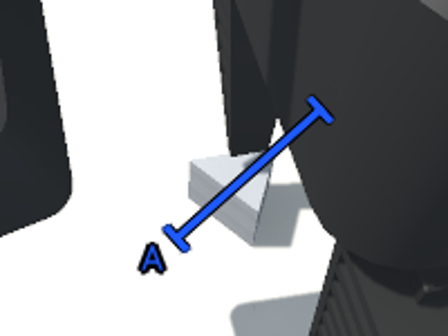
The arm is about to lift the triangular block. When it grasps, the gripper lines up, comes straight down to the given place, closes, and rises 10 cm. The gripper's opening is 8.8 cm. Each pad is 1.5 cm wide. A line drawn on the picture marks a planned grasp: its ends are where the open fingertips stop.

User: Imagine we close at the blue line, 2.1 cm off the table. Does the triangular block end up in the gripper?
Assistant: Yes.
